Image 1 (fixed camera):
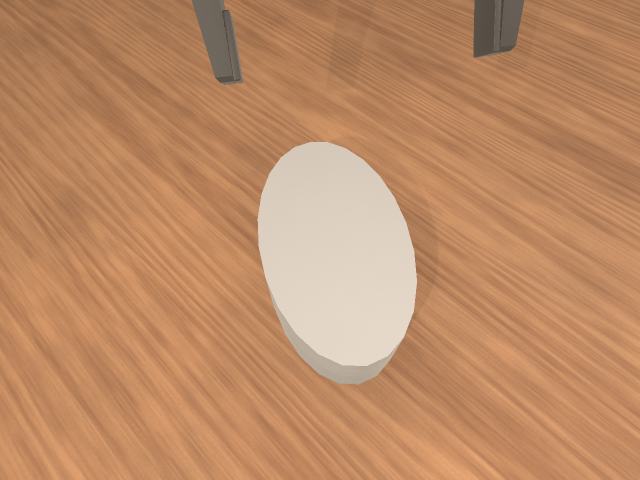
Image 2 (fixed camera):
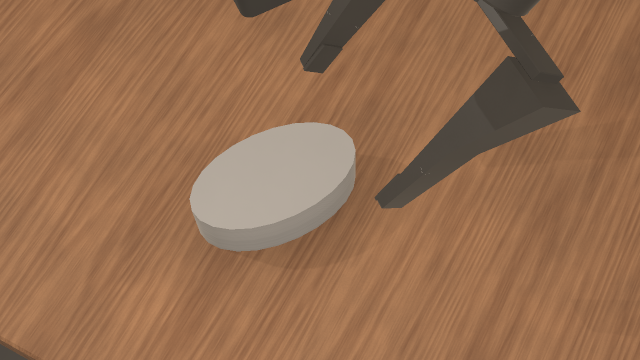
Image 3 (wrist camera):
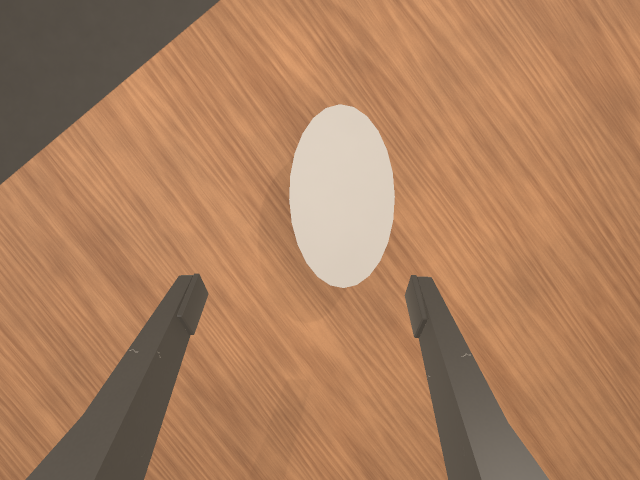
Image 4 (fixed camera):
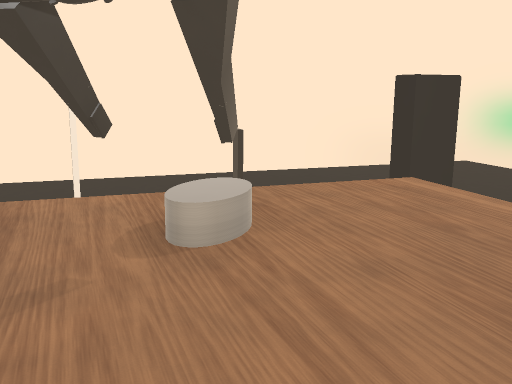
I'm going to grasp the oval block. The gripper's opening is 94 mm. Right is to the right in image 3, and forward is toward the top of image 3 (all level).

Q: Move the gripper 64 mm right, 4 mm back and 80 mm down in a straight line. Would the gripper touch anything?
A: Yes
